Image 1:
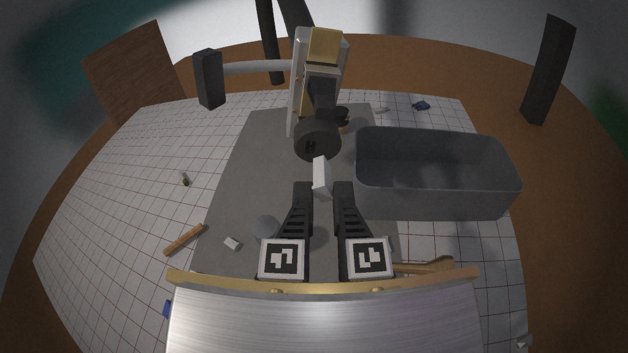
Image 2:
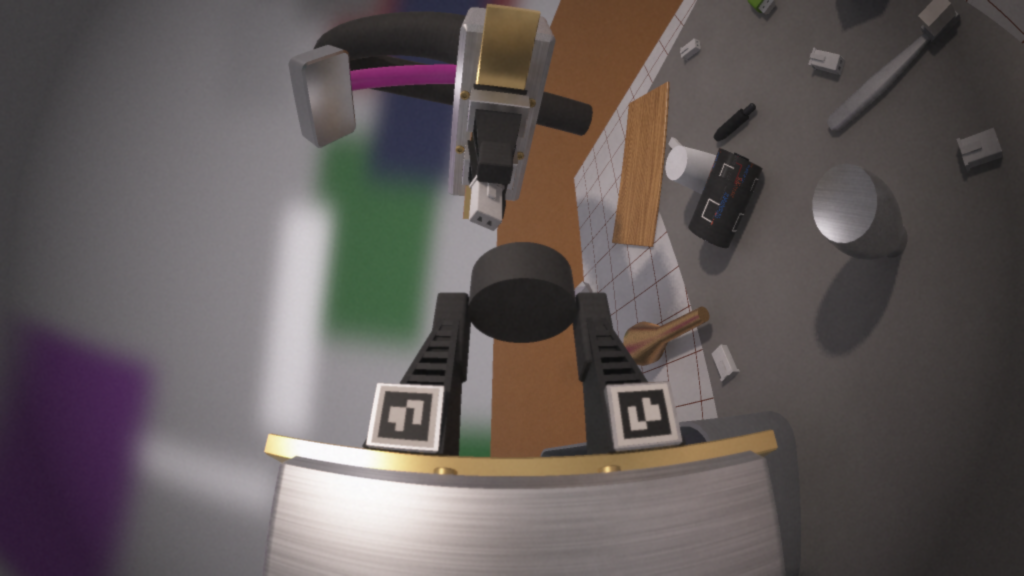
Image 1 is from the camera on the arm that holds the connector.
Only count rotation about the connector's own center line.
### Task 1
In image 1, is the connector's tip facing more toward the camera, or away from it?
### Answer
Away
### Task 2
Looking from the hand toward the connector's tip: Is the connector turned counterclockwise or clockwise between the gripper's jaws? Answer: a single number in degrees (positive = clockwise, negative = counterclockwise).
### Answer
-24
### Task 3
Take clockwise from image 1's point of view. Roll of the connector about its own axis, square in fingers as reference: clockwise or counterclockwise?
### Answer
Counterclockwise
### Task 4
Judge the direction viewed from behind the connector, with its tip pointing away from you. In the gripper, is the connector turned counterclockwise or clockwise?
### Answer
Counterclockwise
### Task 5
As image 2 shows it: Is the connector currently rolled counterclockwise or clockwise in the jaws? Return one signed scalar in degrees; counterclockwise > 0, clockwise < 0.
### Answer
-24
